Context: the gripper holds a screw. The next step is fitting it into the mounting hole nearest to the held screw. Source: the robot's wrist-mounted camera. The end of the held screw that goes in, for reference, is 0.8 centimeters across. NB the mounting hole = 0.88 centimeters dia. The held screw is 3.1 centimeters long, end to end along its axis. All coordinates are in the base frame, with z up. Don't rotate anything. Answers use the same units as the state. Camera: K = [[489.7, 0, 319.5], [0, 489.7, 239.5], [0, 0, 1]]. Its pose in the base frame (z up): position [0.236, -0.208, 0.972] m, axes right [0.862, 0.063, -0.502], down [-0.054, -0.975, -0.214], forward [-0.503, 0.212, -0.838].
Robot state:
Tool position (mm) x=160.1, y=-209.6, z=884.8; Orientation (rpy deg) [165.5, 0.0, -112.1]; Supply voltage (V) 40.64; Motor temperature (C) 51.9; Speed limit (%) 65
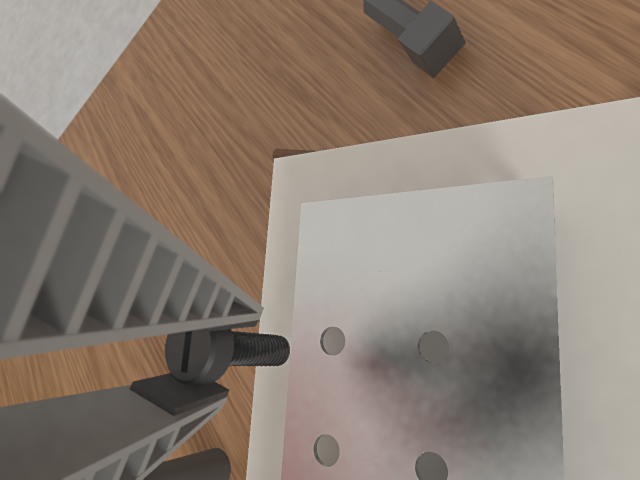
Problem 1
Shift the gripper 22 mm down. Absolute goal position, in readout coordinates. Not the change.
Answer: x=160.1, y=-209.6, z=862.8
